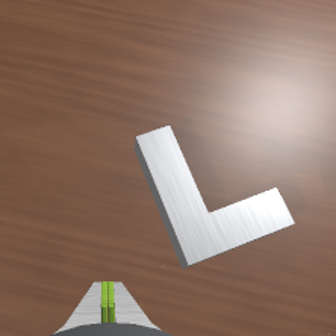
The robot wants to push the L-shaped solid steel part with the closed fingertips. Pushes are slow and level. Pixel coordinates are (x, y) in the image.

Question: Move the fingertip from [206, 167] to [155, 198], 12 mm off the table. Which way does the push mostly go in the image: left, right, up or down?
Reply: left

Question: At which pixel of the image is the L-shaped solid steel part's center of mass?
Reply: [200, 205]

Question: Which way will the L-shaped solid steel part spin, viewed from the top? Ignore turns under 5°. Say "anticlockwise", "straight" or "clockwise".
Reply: anticlockwise
